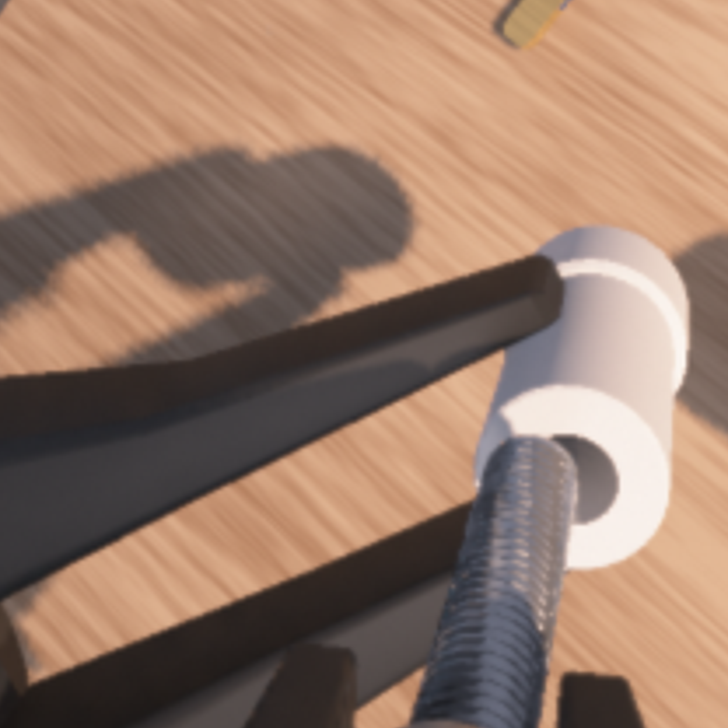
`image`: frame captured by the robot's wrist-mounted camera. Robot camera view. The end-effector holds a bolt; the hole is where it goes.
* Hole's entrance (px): (569, 479)
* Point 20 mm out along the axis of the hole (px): (552, 577)
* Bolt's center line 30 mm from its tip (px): (492, 648)
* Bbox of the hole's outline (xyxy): [521, 433, 619, 525]
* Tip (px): (532, 476)
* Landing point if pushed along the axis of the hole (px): (543, 426)
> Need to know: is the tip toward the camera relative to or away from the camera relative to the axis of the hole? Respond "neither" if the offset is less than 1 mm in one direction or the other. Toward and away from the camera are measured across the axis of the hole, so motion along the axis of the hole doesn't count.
Toward
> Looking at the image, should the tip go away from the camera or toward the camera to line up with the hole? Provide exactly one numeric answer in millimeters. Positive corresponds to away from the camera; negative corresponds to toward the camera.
+5.4
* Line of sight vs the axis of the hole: 28°
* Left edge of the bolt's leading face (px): (486, 464)
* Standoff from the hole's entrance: 11.5 mm
